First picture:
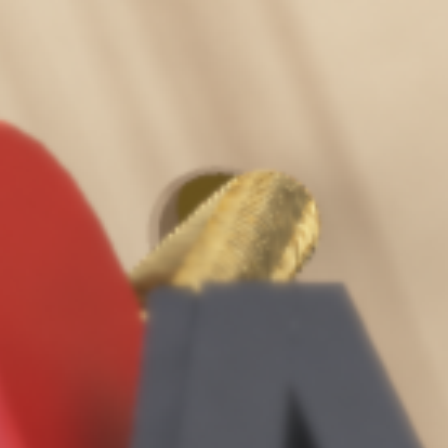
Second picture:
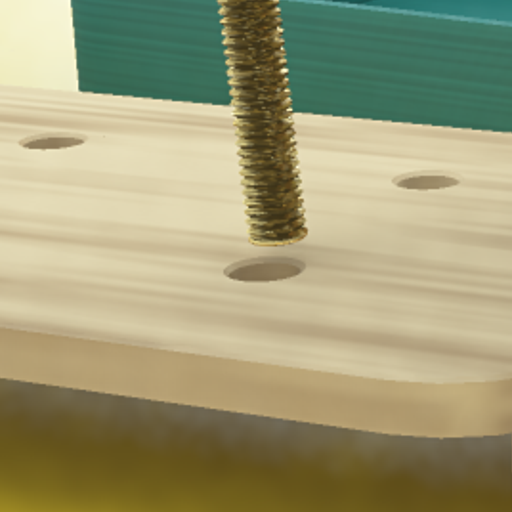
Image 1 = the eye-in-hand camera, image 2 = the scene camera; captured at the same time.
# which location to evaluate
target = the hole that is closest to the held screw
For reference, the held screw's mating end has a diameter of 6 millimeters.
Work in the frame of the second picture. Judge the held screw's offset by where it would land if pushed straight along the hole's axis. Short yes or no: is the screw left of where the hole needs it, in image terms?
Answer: No

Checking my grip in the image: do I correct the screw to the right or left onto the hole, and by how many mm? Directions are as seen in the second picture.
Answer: Left, 1.5 mm

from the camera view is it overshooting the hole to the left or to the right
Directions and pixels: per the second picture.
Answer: to the right

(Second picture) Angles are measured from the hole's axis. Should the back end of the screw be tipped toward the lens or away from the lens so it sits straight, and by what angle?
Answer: Toward the lens, 2°

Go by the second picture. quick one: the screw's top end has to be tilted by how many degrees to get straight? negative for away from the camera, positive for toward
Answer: +2°

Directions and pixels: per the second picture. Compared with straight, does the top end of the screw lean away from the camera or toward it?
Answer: away

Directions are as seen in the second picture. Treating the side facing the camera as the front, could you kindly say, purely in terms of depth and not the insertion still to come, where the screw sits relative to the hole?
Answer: Behind it

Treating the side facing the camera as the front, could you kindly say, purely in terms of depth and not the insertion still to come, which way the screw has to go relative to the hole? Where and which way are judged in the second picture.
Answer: Toward the front

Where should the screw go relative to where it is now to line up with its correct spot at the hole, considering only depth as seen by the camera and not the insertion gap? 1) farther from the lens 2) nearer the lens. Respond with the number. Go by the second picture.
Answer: 2

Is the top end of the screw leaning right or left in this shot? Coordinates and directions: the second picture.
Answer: Left.

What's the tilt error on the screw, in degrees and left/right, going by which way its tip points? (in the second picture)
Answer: 3° right
